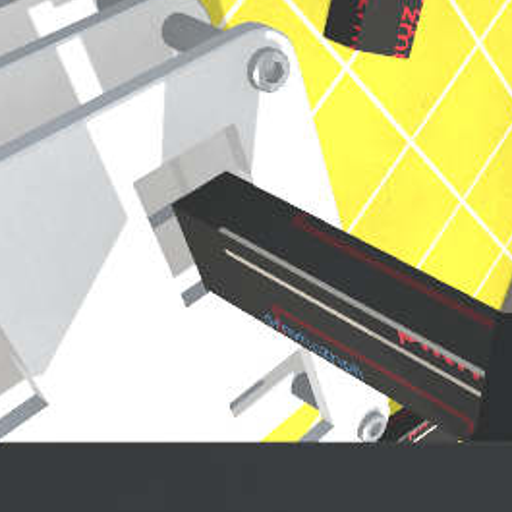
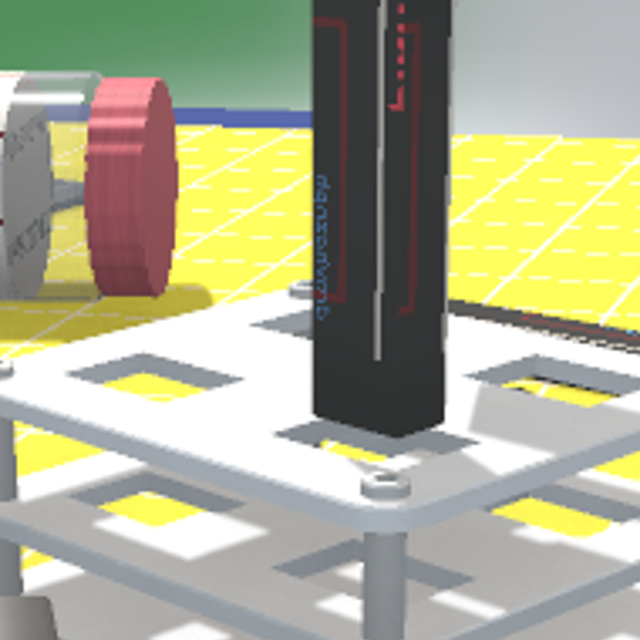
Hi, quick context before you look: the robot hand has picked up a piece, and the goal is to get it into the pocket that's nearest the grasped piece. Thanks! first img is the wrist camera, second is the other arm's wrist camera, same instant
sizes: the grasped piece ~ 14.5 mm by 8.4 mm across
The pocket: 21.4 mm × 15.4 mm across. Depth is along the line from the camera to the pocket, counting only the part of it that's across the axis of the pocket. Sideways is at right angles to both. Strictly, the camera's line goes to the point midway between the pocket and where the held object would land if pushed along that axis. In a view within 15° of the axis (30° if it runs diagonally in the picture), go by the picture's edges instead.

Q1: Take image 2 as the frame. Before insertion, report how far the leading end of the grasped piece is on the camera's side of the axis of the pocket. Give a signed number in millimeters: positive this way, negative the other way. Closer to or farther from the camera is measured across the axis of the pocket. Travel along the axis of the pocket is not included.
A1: -1
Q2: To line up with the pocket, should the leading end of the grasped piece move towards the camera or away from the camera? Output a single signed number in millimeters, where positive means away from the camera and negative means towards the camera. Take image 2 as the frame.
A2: -1
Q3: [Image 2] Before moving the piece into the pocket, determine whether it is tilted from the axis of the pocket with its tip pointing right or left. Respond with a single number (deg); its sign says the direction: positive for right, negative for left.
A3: 0
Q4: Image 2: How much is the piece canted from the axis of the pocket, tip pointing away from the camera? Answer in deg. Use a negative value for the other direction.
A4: 0
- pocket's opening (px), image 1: (210, 217)
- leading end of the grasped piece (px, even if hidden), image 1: (213, 229)
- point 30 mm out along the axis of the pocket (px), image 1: (372, 306)
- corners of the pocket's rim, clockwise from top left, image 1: (131, 182), (234, 122), (275, 246), (186, 308)
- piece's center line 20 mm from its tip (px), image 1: (319, 288)
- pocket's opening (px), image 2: (374, 438)
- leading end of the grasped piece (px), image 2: (377, 421)
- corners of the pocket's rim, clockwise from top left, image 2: (268, 434), (355, 408), (482, 442), (395, 470)
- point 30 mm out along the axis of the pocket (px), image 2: (377, 194)
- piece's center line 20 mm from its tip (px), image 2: (379, 260)
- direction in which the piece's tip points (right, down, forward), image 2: [0.05, 0.91, 0.41]
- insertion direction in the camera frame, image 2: [0.04, 0.91, 0.41]
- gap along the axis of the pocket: 2 mm
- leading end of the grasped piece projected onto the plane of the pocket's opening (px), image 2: (377, 435)
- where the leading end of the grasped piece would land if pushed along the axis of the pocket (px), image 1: (204, 224)
